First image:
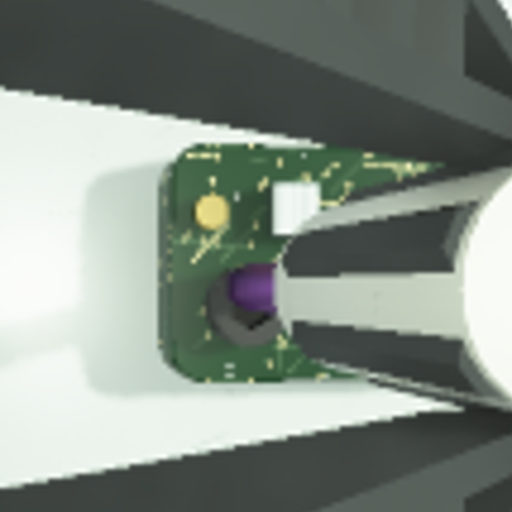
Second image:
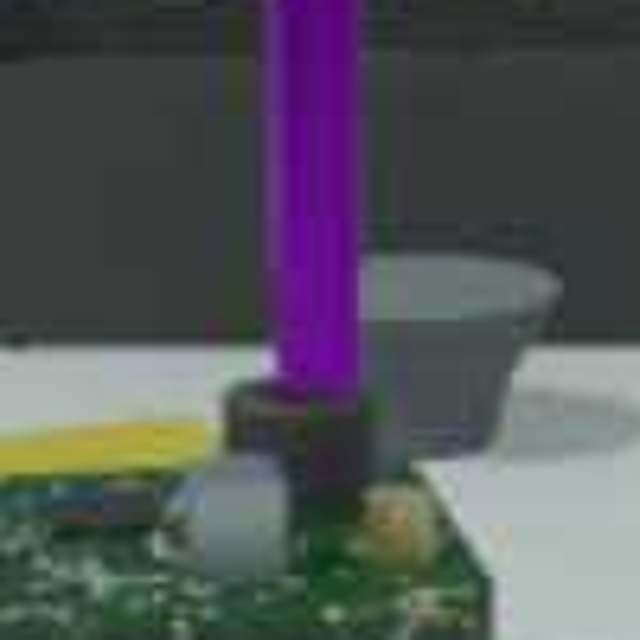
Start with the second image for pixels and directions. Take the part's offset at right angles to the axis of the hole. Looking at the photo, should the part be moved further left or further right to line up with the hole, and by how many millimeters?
Further left, 2 mm
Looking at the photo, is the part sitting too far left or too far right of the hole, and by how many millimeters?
Too far right, 2 mm
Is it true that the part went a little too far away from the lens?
No
